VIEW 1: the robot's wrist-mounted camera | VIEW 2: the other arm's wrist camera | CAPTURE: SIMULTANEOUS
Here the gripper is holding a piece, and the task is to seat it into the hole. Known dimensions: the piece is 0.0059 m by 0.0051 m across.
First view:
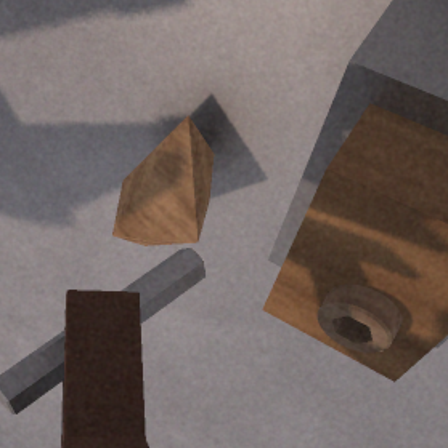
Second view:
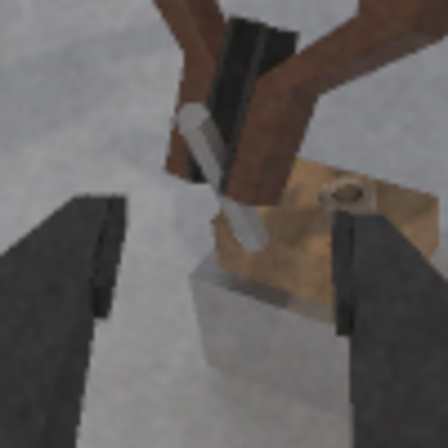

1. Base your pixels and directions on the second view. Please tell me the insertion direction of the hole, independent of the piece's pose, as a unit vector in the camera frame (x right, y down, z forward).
[0.08, 0.77, 0.64]
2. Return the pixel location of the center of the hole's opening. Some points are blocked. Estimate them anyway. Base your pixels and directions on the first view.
(352, 330)
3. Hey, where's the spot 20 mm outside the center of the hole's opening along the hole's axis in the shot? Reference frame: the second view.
(341, 110)
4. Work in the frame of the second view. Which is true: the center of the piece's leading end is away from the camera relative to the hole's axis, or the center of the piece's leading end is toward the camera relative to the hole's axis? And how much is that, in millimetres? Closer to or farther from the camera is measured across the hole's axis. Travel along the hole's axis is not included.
18.0 mm toward
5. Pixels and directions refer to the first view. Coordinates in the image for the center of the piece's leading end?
(194, 261)
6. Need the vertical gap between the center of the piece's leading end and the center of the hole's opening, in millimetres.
5.7
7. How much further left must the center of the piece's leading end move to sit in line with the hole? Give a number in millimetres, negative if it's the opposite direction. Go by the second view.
-18.0
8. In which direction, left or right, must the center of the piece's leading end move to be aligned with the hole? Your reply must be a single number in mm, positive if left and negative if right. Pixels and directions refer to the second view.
-18.0
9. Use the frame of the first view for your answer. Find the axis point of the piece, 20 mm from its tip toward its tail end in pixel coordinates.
(91, 335)
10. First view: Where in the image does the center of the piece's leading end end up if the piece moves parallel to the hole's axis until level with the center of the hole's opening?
(213, 235)
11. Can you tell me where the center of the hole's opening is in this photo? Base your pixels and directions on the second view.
(347, 193)
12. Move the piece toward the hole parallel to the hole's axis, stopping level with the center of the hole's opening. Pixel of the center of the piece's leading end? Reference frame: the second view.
(259, 264)
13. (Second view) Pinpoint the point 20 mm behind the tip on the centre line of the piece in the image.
(221, 174)
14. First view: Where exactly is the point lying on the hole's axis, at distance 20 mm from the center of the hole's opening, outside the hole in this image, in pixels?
(292, 436)
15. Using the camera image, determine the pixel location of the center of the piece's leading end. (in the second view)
(255, 241)
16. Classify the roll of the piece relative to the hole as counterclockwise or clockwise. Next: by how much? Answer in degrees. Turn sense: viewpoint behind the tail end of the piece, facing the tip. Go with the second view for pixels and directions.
7 degrees clockwise
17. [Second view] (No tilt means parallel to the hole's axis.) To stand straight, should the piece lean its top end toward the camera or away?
away
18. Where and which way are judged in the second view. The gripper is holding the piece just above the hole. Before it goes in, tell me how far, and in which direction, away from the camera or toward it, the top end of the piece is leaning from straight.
12 degrees, toward the camera
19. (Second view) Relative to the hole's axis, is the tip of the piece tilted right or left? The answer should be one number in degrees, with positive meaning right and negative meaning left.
11
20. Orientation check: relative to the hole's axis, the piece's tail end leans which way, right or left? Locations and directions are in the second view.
Left
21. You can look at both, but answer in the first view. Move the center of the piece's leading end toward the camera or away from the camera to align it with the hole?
Away
